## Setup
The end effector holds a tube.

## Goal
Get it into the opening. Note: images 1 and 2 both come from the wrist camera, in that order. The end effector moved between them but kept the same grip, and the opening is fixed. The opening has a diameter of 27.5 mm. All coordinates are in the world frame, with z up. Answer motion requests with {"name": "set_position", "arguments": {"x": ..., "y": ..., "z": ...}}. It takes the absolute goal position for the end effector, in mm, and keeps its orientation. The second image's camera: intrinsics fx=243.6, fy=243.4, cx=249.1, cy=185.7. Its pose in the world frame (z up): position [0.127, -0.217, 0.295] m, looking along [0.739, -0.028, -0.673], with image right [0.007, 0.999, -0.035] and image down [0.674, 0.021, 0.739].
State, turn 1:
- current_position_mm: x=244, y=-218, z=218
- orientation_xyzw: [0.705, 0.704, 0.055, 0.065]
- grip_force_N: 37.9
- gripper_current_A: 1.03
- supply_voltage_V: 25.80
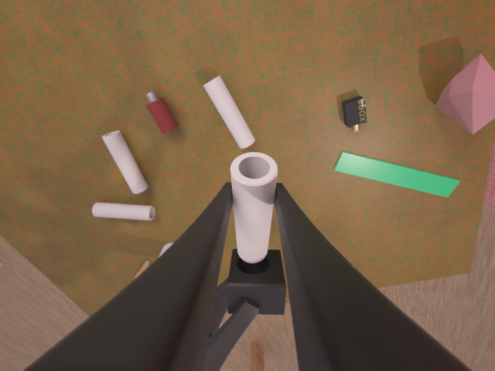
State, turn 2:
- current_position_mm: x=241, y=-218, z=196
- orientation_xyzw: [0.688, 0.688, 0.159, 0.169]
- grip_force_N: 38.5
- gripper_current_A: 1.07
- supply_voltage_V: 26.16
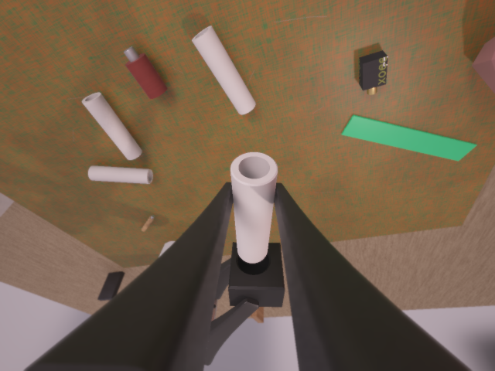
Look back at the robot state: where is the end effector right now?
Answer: x=241, y=-218, z=196

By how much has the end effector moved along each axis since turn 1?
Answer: x=-3, y=0, z=-22
